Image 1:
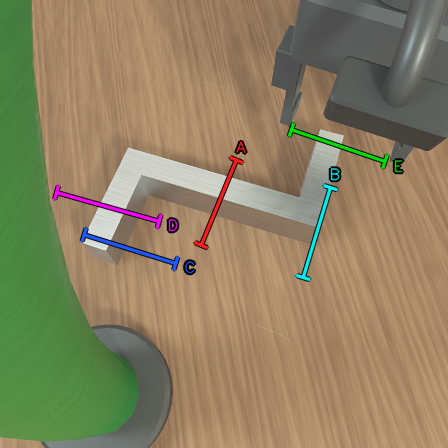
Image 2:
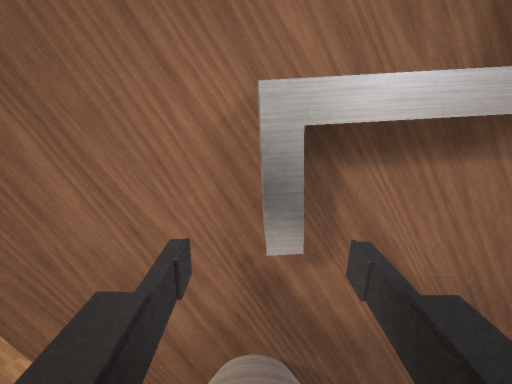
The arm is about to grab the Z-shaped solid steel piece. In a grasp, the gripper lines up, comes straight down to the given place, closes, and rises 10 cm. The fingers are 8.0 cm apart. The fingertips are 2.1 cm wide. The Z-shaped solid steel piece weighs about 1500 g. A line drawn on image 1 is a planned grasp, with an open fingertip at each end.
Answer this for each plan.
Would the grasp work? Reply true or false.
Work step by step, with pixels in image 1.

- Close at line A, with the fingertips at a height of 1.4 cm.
Open fingertips: [201, 245] and [236, 160]
Way in: clear.
The fingers overlap it by 2.0 cm from their tips.
Width at the pads: 1.9 cm
Once gripped, the pads press on it head-on.
Weight: about 1500 g
Center of mass: [220, 196], 0.0 cm horizontally from the middle of where it's gripped
The pads can hold that.
Answer: true
